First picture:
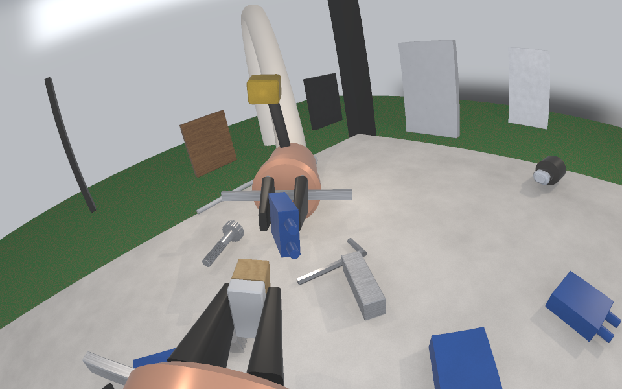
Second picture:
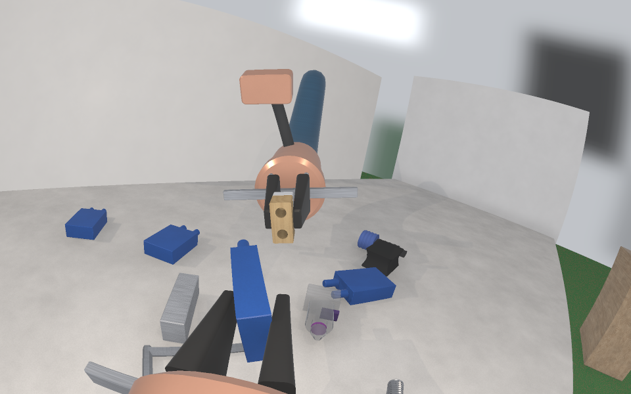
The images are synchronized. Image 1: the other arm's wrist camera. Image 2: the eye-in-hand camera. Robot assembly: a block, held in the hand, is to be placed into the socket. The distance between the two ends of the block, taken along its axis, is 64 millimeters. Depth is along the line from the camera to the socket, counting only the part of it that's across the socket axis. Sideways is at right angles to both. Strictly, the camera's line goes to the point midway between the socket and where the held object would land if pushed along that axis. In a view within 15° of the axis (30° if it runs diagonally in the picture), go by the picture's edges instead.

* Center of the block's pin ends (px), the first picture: (294, 243)
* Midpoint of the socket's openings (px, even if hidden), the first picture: (255, 284)
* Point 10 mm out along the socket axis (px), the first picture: (258, 273)
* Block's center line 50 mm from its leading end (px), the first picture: (280, 217)
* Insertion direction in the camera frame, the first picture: [0.01, 0.38, -0.93]
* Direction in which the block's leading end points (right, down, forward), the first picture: [0.29, 0.26, -0.92]
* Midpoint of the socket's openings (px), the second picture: (281, 223)
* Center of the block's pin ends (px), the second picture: (244, 255)
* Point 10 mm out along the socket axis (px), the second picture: (280, 229)
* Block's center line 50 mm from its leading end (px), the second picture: (253, 318)
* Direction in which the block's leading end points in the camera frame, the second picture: [-0.29, -0.44, 0.85]
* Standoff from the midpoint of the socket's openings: 44.0 mm
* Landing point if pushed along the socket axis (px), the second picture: (257, 224)
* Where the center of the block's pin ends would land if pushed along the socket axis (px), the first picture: (290, 287)
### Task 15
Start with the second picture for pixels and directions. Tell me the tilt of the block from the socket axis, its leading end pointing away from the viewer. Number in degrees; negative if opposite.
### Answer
-1
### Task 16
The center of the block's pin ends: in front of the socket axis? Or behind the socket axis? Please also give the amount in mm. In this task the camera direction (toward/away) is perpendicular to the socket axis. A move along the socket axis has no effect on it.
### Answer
Behind, 6.9 mm
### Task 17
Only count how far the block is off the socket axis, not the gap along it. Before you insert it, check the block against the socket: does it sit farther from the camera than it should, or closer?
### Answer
Farther
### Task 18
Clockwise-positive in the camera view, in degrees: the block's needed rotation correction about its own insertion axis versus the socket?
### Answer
-3°
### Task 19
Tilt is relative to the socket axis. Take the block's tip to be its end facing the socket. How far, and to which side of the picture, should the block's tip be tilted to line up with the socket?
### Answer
17° to the right
